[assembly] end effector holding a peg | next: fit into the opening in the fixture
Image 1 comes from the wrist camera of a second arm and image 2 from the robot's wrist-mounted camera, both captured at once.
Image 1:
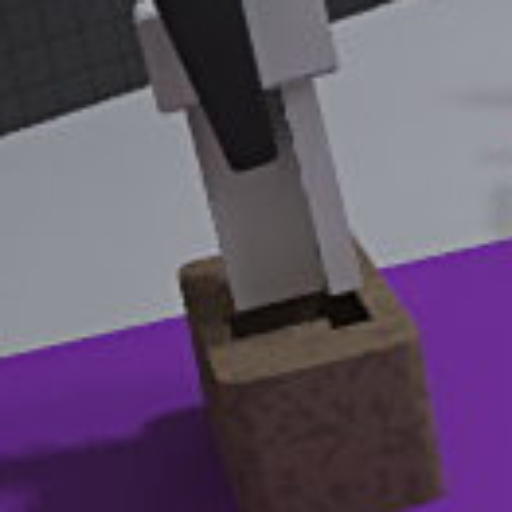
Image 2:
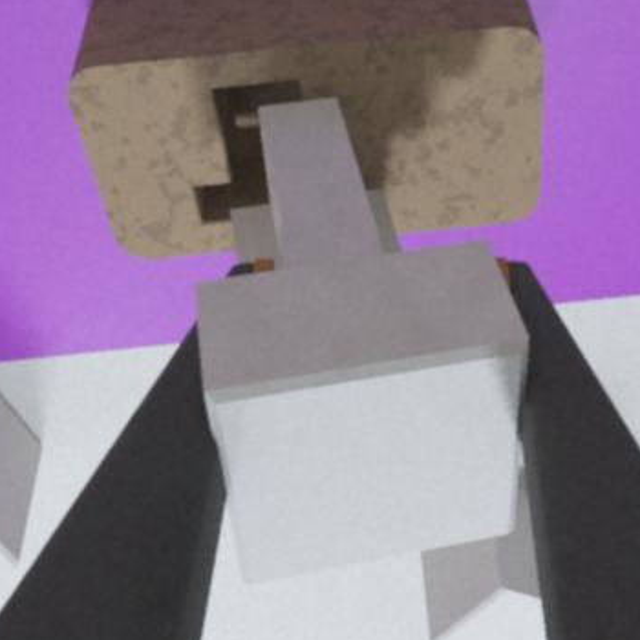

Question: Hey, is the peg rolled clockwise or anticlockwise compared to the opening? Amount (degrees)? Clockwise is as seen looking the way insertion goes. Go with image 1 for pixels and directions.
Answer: Clockwise, 3.1°
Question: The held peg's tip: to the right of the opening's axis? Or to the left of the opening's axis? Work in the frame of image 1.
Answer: Right
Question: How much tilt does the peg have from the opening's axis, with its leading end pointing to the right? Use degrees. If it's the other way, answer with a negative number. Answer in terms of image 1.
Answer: 3.2
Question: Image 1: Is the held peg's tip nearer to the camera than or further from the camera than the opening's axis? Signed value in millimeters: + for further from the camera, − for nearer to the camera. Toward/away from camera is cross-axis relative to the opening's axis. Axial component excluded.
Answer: 5
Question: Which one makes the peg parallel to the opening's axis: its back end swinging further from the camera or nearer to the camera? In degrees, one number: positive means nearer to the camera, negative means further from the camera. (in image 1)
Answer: 7.2
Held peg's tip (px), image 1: (295, 289)
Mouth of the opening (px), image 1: (294, 312)
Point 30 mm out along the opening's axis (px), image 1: (265, 160)
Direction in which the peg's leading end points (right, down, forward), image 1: [0.23, 0.96, 0.16]
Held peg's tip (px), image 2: (304, 169)
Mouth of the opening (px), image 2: (268, 154)
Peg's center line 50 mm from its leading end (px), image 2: (364, 418)
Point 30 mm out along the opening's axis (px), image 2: (265, 295)
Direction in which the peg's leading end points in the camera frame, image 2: [-0.22, -0.63, 0.75]
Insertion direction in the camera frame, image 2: [-0.09, -0.68, 0.73]
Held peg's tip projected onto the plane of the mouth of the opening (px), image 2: (303, 159)
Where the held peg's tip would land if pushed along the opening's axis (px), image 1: (297, 301)
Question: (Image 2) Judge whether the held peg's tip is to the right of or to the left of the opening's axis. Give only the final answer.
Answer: Right
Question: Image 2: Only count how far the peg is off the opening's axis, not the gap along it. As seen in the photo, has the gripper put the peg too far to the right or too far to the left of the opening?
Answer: It has put it too far to the right.
